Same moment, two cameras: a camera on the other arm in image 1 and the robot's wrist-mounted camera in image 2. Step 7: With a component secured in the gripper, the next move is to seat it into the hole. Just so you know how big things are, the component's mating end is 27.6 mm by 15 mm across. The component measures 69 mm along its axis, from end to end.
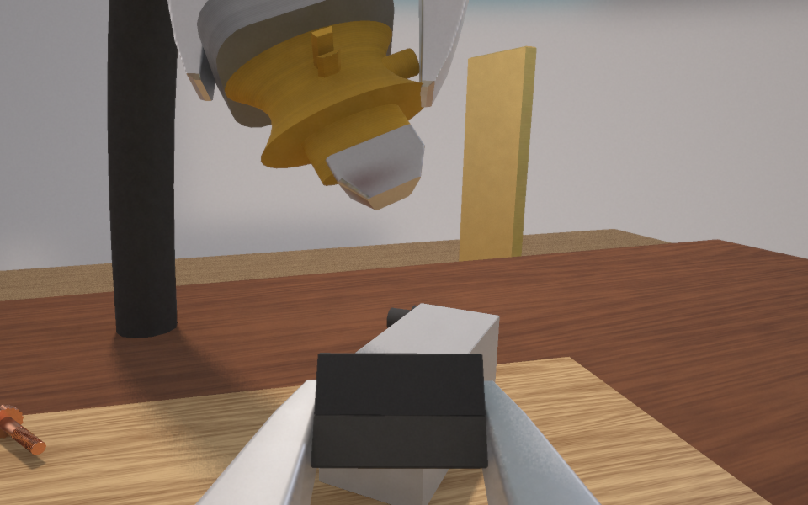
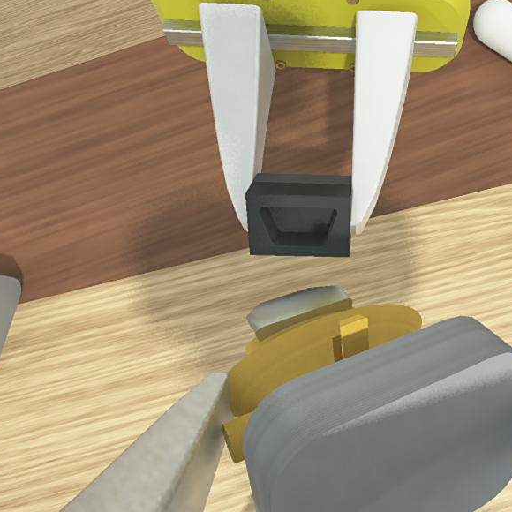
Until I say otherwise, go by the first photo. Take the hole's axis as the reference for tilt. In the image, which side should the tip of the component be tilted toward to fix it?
Left
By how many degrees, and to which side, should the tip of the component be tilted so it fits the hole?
29° to the left
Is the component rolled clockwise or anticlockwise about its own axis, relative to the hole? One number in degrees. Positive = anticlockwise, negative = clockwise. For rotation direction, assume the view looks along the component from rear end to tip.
+5
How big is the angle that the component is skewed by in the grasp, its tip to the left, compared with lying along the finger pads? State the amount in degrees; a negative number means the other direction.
-29
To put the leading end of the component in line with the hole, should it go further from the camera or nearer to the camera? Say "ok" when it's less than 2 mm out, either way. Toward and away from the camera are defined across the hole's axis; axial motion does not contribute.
nearer
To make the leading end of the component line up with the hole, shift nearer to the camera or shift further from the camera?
nearer
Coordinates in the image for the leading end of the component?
x=393, y=195
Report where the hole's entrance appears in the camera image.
x=400, y=362
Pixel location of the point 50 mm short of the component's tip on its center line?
x=318, y=72
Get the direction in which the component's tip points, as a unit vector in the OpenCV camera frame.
[0.48, 0.81, -0.32]
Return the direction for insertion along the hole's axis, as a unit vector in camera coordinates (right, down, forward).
[0.00, 0.93, -0.37]
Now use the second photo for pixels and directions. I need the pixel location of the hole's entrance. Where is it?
x=298, y=226
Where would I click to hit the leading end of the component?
x=287, y=308
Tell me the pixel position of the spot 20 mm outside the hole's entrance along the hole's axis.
x=291, y=251
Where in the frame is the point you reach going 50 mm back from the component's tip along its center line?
x=370, y=414
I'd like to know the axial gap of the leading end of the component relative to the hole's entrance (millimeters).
48.5 mm
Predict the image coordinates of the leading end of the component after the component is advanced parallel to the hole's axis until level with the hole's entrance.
x=305, y=238
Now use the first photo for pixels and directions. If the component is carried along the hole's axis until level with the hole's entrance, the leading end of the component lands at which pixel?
x=391, y=366
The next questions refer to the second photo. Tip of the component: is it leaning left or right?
Left.
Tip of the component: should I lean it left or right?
Right.
